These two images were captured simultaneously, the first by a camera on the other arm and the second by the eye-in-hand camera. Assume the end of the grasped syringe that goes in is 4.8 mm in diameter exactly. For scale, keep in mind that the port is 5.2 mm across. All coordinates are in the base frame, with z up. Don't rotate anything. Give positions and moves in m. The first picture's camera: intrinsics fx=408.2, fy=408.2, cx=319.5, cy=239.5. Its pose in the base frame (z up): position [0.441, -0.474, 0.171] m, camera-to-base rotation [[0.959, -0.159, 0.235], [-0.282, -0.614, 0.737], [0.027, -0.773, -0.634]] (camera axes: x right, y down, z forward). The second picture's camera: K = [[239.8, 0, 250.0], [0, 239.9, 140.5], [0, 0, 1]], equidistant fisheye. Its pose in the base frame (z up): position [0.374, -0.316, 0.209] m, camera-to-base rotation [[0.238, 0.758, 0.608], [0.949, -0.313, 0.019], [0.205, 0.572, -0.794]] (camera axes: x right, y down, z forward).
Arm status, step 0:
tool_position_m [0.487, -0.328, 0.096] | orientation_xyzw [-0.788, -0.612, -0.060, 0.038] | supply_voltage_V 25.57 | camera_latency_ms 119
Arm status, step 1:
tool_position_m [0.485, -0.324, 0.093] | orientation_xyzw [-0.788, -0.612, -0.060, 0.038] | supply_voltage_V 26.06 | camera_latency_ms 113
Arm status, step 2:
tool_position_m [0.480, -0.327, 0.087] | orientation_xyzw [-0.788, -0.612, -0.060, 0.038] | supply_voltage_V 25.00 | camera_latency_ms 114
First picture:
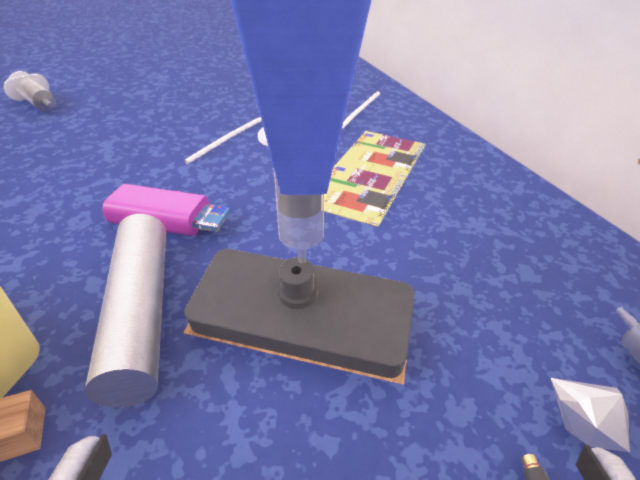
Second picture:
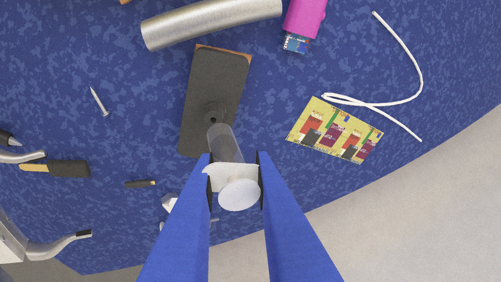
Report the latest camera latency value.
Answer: 114 ms

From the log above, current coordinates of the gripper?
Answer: [0.480, -0.327, 0.087]
